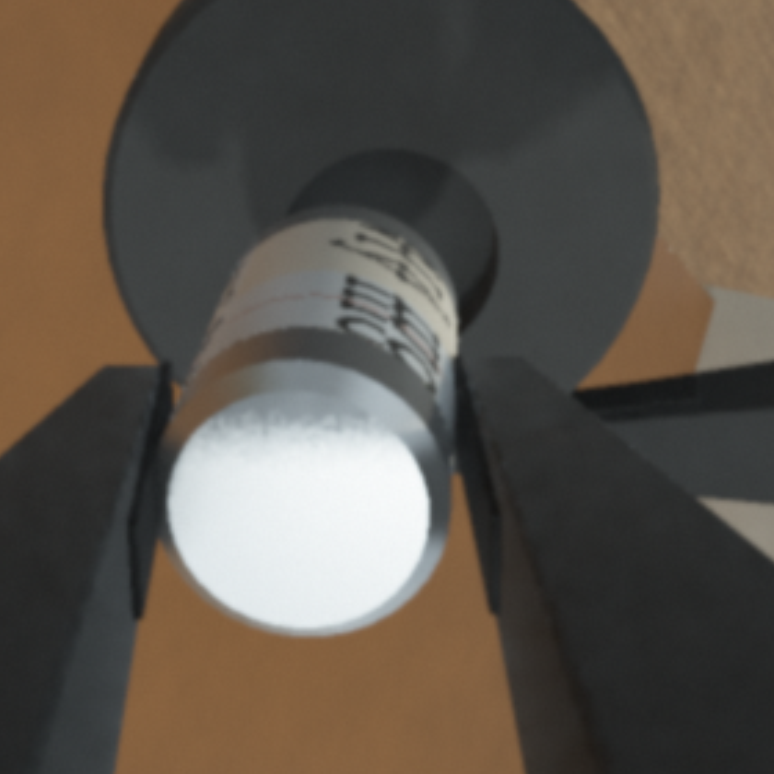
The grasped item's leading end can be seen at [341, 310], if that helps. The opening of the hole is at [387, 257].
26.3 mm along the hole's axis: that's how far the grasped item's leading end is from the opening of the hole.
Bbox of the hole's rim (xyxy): [277, 149, 499, 360]
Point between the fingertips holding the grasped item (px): [312, 398]
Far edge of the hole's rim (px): [398, 360]
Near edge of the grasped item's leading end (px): [331, 218]
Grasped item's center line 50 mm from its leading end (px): [301, 493]
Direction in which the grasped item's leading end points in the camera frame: [0.13, -0.31, 0.94]
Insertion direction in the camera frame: [0.04, -0.31, 0.95]
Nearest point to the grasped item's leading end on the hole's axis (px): [398, 322]
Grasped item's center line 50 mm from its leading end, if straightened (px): [353, 492]
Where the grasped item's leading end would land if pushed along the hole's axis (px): [337, 246]
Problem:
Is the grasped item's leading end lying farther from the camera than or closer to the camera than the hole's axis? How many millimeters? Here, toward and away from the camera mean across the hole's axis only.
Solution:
Closer, 2 mm
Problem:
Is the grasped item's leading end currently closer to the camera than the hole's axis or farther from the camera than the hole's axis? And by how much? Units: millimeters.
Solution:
Closer, 2 mm
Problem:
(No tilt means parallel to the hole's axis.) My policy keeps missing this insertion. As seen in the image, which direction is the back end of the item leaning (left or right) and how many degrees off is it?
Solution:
Left, 5 degrees
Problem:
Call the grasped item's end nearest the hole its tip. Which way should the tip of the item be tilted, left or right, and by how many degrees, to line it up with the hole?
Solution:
Left, 5 degrees
